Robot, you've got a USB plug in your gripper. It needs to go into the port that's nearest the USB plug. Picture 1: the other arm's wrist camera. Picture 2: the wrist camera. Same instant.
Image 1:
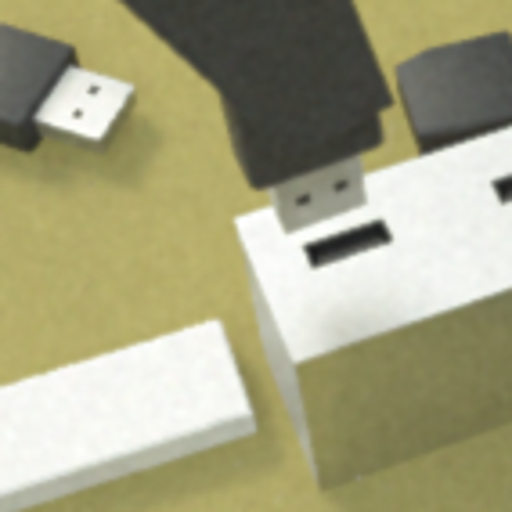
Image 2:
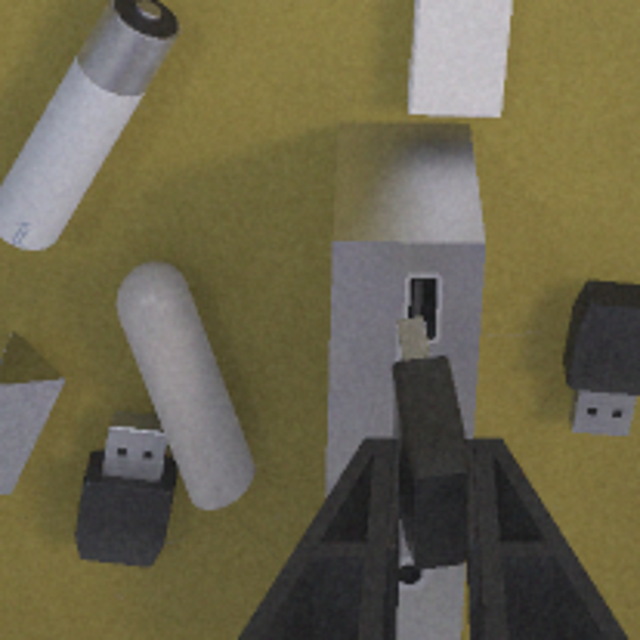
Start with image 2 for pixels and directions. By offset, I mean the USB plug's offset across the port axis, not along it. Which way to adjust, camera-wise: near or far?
Far.
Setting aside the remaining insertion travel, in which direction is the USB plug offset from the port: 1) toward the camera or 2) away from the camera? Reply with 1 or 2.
1
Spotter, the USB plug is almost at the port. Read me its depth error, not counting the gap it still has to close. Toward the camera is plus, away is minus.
+3.6 mm
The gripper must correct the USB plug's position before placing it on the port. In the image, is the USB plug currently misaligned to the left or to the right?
To the left
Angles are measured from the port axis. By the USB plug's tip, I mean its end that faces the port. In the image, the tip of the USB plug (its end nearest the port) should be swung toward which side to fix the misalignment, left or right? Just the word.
right
